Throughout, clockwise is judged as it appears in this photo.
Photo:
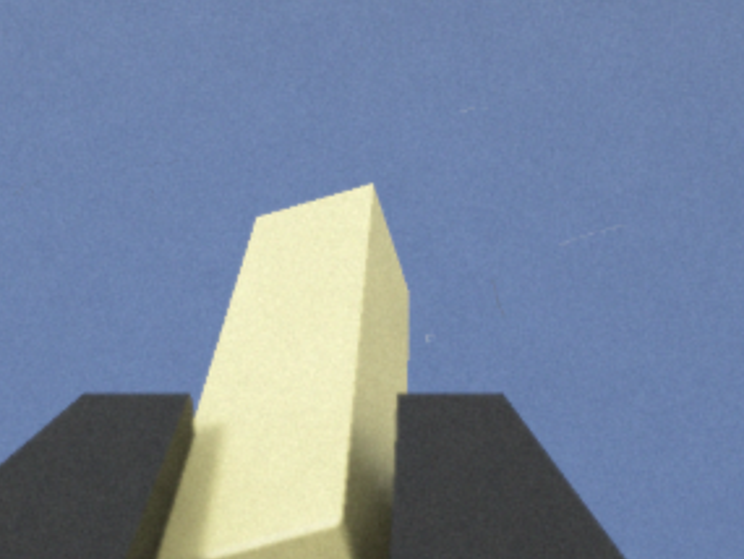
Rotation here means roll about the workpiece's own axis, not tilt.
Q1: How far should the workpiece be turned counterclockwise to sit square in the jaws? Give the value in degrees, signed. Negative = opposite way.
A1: -16.9
